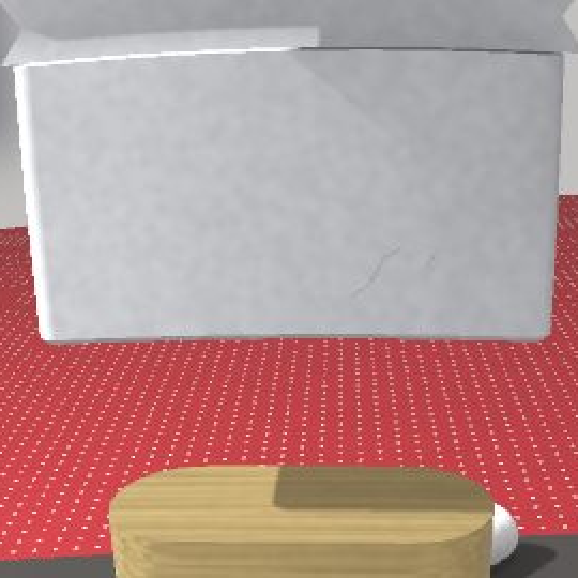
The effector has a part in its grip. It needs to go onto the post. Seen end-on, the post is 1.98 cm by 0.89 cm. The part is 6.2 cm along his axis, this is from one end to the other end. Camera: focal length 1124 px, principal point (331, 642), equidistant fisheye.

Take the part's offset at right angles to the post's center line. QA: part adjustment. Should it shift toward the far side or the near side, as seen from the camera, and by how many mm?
Near side, 5.0 mm
